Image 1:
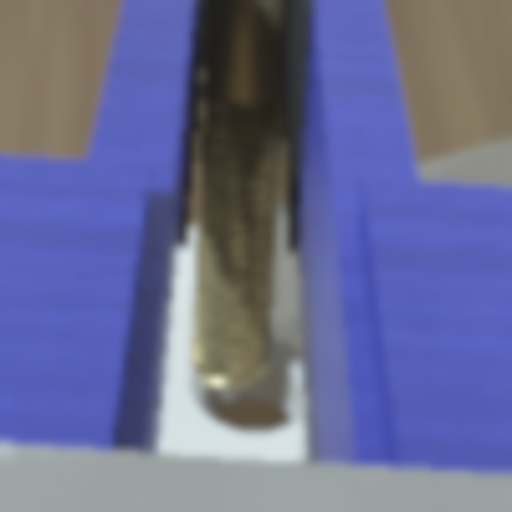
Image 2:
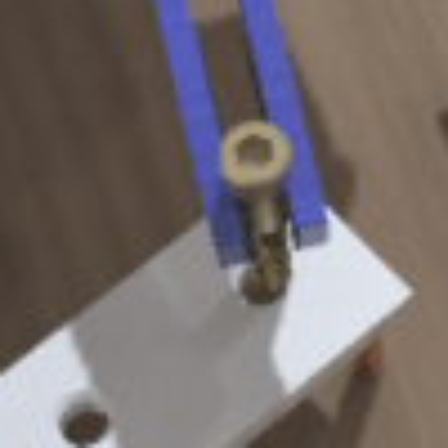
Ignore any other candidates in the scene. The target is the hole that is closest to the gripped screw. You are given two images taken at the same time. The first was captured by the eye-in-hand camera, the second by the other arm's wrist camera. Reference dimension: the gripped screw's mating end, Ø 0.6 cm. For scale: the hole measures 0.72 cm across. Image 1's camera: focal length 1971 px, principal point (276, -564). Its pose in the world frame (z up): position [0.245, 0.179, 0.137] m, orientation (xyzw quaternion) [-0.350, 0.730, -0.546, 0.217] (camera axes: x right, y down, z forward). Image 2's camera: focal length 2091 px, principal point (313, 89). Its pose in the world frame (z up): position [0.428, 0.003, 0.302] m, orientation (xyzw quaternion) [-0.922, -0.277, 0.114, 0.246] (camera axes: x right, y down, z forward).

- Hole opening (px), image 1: (254, 382)
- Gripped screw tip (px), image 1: (229, 362)
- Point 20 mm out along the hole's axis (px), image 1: (272, 153)
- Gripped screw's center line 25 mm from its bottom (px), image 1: (246, 49)
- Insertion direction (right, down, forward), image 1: [-0.07, 0.95, 0.31]
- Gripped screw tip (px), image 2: (272, 272)
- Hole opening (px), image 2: (260, 280)
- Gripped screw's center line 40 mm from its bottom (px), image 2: (255, 162)
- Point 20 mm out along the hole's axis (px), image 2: (247, 216)
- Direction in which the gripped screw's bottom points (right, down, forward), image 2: [0.04, 0.43, 0.90]
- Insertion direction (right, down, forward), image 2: [0.07, 0.52, 0.85]
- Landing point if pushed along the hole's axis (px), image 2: (273, 277)
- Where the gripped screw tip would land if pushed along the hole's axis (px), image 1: (228, 380)
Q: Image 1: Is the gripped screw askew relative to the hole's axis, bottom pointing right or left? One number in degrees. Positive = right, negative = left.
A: 1.0
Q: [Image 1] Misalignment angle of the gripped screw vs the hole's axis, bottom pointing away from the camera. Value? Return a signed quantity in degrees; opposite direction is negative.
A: -6.0
